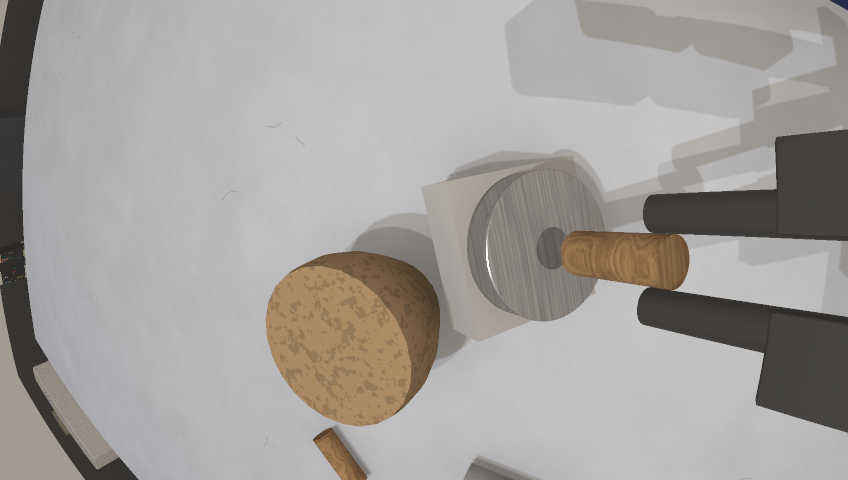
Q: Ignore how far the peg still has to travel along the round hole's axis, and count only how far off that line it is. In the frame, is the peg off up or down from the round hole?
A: down
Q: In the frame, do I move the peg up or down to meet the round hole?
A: up
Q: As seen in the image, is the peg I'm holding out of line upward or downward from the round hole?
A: downward
